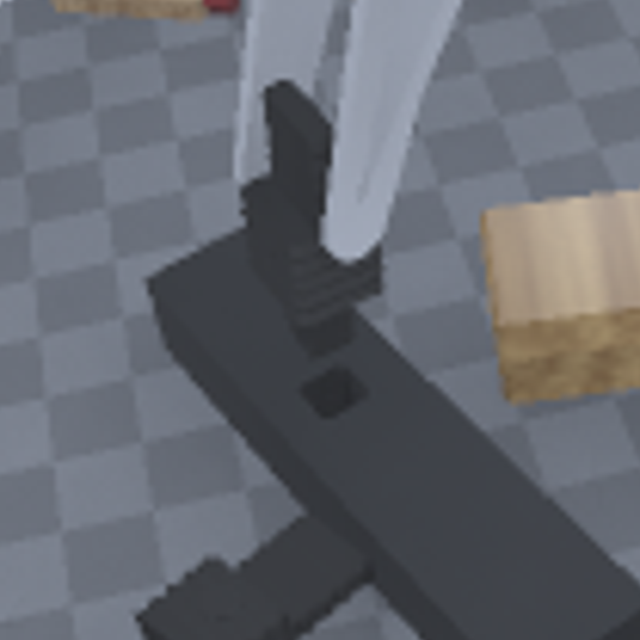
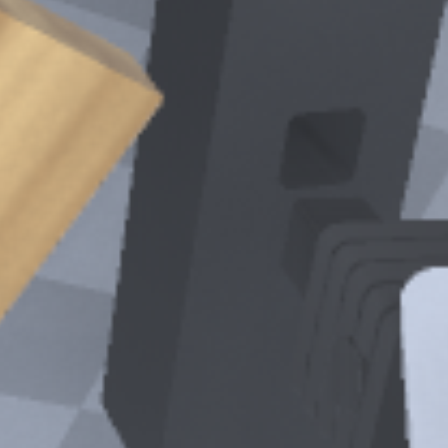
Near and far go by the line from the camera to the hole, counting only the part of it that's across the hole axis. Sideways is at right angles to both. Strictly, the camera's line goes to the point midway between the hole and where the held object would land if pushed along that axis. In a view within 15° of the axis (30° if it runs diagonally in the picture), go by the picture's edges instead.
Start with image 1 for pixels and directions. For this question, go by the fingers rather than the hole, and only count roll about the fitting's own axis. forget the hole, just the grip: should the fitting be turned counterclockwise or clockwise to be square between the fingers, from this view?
counterclockwise
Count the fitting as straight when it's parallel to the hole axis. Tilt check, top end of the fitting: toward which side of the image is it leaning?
Right
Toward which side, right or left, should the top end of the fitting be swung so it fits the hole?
left
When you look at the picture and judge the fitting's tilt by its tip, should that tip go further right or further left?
The tip should go further right.
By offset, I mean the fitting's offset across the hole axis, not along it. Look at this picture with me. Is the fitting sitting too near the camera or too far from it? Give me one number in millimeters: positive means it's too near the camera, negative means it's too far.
-5.4 mm
